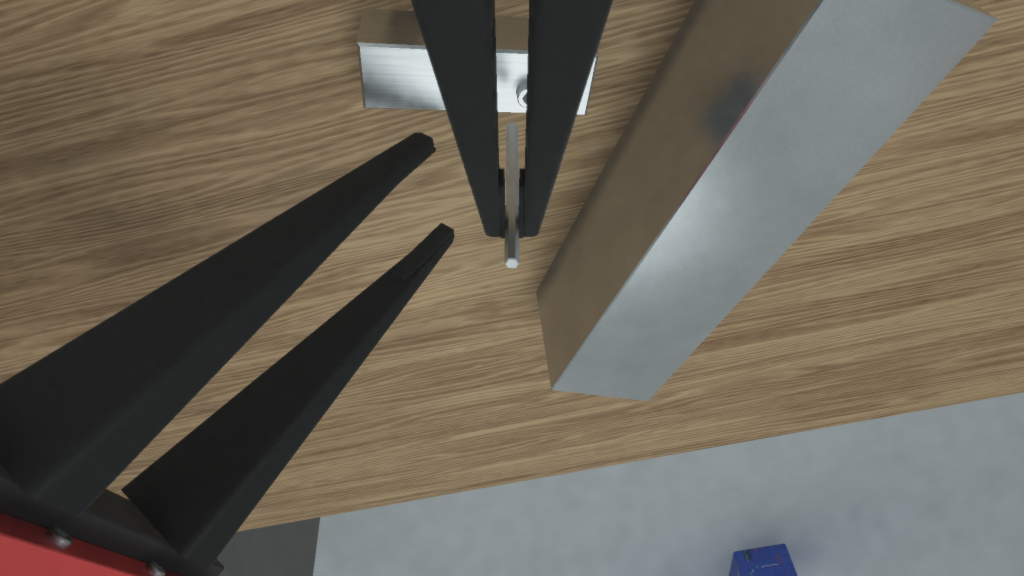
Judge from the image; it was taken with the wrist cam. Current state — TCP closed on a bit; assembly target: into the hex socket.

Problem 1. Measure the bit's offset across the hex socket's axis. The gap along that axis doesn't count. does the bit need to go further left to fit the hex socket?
no

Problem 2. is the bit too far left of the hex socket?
yes

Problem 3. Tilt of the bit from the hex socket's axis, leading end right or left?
Right

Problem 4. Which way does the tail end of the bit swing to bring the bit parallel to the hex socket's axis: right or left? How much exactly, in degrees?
Right, 4.7°

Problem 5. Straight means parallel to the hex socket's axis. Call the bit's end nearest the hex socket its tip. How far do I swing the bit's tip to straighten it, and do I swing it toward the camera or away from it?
3.0°, toward the camera

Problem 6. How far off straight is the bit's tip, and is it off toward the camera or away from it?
3.0°, away from the camera

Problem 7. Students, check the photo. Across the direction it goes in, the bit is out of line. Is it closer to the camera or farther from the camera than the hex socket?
Farther
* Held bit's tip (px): (512, 126)
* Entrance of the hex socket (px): (528, 98)
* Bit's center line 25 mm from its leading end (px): (512, 170)
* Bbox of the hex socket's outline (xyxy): [522, 93, 535, 103]
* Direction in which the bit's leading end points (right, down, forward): [0.00, -0.72, 0.70]
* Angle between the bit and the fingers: 70.7°
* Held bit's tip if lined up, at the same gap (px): (532, 116)
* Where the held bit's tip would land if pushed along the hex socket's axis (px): (509, 108)
